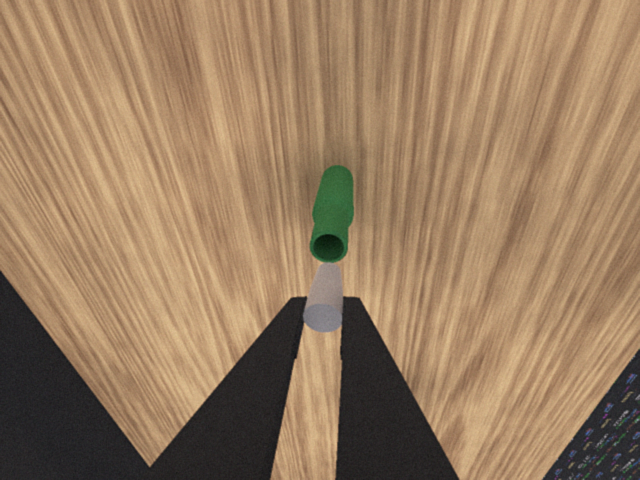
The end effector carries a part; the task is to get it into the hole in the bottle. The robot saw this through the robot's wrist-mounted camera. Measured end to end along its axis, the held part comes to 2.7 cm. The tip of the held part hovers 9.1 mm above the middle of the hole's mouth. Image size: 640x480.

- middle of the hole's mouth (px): [328, 247]
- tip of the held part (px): [329, 272]
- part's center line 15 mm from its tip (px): [325, 295]
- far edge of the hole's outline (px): [327, 260]
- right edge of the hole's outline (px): [344, 249]
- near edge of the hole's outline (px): [330, 234]
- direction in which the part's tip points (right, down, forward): [0.11, -0.50, 0.86]
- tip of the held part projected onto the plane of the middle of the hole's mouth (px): [330, 260]
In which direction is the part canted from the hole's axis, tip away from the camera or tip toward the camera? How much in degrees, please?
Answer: 0.2° toward
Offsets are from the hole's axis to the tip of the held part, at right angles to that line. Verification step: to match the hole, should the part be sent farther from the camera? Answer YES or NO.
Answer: NO
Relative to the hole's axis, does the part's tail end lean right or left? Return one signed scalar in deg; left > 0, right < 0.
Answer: 0.9
